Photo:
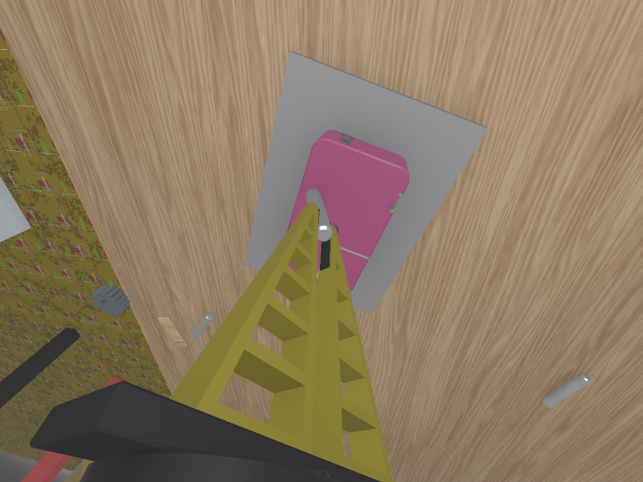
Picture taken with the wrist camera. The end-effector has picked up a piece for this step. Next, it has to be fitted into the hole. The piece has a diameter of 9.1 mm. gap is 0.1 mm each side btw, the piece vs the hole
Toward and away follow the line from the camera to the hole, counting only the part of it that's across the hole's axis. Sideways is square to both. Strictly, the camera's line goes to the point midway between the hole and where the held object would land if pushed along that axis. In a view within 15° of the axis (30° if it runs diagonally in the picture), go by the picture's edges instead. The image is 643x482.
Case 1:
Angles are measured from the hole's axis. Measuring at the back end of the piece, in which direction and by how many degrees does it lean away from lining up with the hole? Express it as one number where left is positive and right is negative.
-17.1°
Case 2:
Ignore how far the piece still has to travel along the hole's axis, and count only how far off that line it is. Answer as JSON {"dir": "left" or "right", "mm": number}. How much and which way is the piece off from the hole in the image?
{"dir": "left", "mm": 20.5}
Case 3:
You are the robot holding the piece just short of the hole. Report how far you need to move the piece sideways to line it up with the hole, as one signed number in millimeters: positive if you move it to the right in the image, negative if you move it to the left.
+20.5 mm
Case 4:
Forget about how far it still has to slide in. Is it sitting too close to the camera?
Yes
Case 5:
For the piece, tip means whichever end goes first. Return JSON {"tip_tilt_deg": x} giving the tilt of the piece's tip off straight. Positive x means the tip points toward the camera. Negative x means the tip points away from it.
{"tip_tilt_deg": -6.9}
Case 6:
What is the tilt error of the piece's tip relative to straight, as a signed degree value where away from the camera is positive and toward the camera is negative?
+6.9°
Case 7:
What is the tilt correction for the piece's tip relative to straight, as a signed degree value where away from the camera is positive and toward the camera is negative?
-6.9°
